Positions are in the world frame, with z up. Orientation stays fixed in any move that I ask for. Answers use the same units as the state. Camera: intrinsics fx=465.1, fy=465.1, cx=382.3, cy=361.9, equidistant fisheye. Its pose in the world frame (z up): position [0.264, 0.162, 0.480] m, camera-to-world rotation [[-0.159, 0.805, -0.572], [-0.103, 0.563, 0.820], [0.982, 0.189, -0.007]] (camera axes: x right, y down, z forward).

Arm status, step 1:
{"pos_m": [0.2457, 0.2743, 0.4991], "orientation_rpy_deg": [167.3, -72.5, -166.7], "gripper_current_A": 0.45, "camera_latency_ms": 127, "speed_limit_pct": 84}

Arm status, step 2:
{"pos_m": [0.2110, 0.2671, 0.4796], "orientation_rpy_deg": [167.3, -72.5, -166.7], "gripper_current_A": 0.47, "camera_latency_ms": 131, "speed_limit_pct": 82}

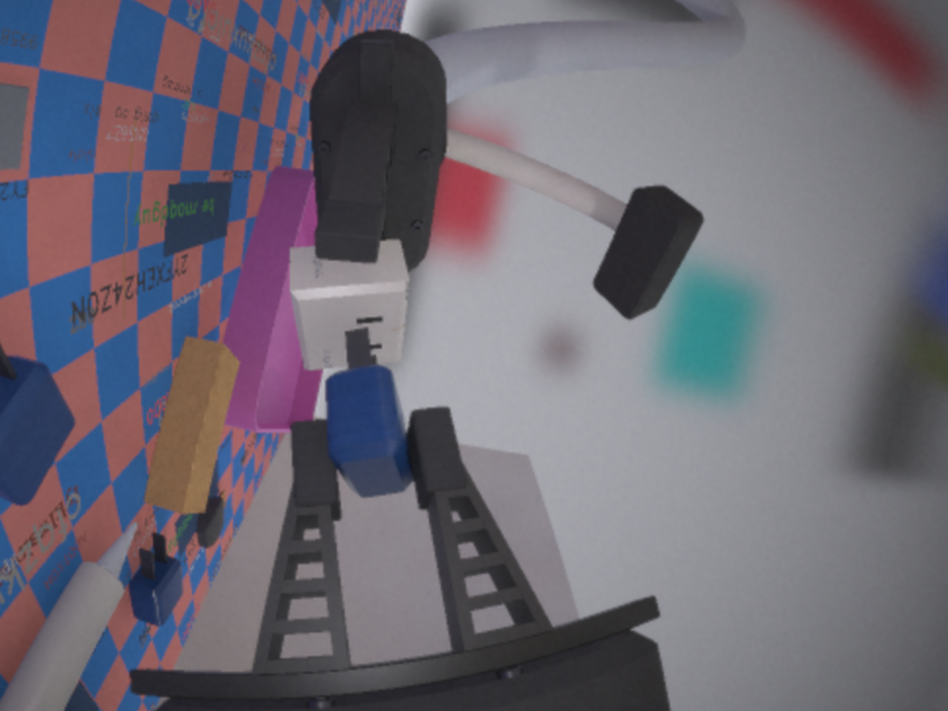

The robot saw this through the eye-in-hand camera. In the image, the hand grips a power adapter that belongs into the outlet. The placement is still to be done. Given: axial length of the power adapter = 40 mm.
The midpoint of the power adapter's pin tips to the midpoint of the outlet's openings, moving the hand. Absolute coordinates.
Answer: [0.2071, 0.2669, 0.4813]

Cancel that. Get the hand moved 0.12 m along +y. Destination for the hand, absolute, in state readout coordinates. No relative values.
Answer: [0.2110, 0.3871, 0.4796]

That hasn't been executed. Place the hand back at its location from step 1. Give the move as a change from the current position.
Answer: [0.0347, 0.0072, 0.0195]
